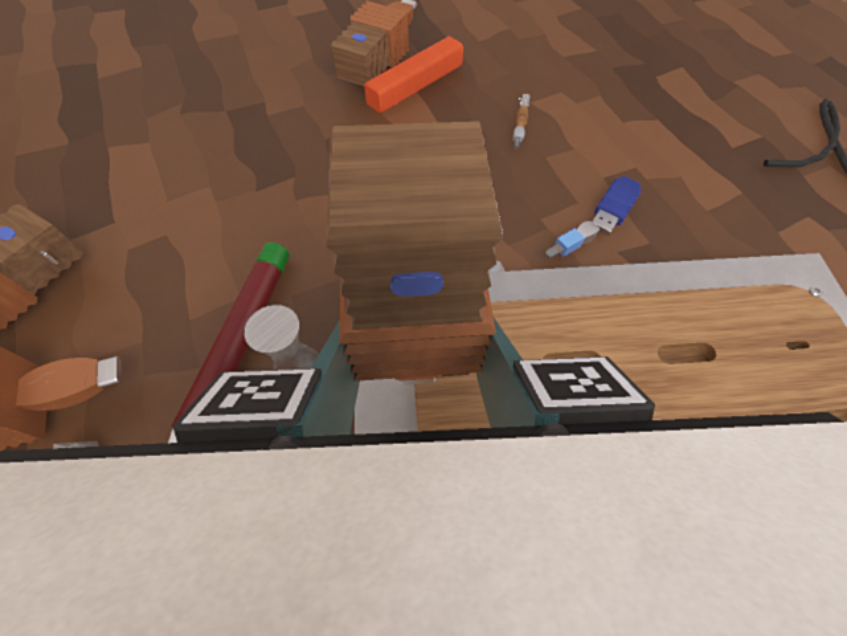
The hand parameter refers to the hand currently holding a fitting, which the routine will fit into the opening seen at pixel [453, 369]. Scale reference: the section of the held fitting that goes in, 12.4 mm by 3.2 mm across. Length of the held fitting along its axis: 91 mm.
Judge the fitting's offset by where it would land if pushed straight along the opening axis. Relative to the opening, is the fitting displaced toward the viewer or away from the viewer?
Toward the viewer
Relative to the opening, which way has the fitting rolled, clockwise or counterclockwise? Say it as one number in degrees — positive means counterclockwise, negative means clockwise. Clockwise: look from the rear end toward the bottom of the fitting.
0
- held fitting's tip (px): (417, 380)
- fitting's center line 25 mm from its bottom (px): (416, 349)
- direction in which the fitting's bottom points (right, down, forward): [-0.03, 0.47, 0.88]
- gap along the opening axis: 1.62 cm
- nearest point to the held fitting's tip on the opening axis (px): (456, 352)
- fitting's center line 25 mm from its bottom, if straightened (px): (416, 349)
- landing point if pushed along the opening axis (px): (418, 395)
